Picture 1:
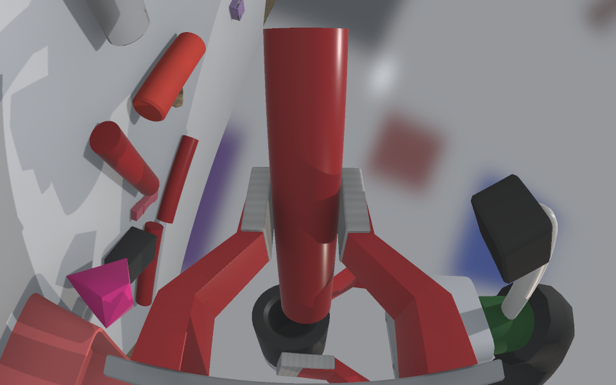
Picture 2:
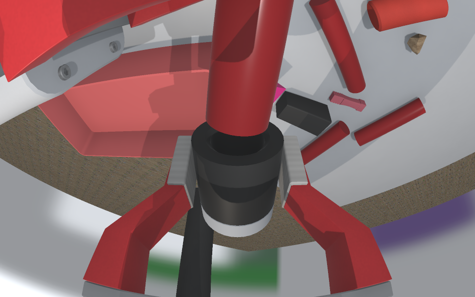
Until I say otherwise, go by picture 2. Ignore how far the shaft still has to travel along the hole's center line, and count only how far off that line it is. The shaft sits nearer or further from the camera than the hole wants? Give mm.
Nearer, 7.6 mm.

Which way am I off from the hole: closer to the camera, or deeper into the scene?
Closer to the camera.

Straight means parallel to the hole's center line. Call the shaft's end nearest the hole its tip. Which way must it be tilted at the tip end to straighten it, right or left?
right

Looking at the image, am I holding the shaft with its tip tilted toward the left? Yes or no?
Yes
